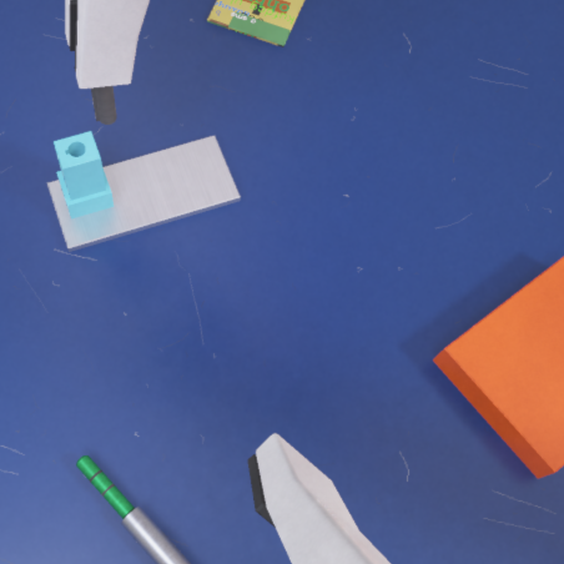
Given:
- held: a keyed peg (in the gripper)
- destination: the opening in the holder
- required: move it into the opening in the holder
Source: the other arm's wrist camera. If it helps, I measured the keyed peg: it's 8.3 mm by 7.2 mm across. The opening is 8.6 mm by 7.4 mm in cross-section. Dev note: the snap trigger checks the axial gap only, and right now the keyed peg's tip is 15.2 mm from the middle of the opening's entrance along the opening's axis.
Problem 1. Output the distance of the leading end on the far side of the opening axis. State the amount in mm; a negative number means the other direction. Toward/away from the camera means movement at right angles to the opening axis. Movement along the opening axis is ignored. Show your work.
Leading end at (107, 117), opening at (76, 149)
Gap along the axis ≈ 15.2 mm
Pushed straight in, it lands at (110, 139)
Its miss has a component of 4.8 px farther from the camera
Scale that way ≈ 2.07 px/mm
Offset = 4.8 / 2.07 = 2.3 mm
Answer: 2.3

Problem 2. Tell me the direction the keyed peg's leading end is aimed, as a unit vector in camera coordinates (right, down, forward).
[-0.02, 0.35, 0.93]

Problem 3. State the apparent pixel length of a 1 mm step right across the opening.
2.4

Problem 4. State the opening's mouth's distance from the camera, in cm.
32.5 cm

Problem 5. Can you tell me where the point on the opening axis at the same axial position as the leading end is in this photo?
(72, 127)
